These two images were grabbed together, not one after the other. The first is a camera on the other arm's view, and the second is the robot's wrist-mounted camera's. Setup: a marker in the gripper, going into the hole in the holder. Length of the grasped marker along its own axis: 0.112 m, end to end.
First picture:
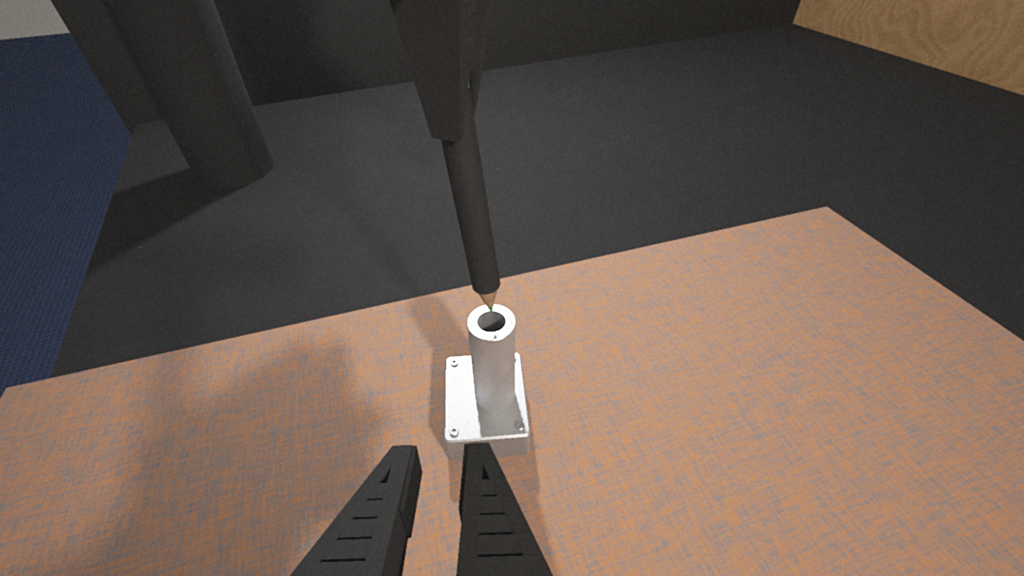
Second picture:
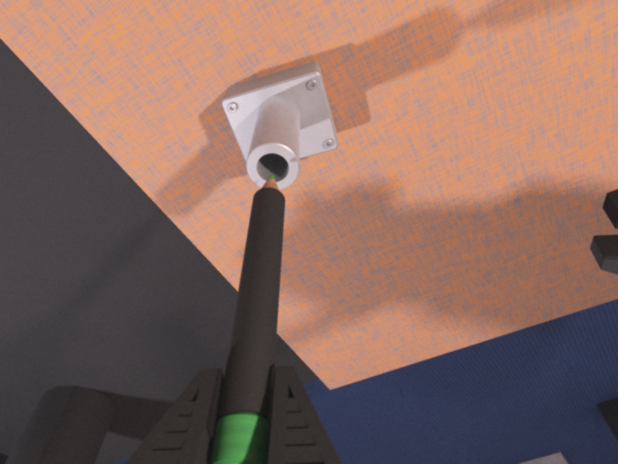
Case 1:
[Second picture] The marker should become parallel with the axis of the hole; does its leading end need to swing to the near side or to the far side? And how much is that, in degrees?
6.0° to the far side

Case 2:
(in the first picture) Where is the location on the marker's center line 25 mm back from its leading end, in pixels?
(483, 269)

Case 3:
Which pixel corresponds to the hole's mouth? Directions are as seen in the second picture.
(272, 168)

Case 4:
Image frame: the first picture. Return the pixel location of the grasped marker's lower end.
(491, 310)

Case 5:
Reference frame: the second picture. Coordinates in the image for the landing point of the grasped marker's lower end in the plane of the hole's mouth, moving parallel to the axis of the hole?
(272, 167)

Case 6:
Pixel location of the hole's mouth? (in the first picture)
(491, 321)

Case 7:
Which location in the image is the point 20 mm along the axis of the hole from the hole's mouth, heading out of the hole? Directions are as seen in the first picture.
(489, 291)

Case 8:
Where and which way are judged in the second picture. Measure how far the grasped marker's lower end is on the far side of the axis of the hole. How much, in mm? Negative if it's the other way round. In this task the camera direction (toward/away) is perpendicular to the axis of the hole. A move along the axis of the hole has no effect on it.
0

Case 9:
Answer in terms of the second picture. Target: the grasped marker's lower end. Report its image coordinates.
(271, 176)

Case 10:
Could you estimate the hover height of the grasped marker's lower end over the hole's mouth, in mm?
8

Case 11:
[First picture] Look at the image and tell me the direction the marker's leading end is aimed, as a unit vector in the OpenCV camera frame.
[0.10, 0.74, 0.66]

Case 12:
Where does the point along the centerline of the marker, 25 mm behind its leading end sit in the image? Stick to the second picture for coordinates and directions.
(267, 214)

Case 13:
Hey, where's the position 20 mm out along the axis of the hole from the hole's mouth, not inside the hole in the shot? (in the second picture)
(269, 192)

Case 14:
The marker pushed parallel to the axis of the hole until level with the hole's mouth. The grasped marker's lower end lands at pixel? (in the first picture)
(491, 321)
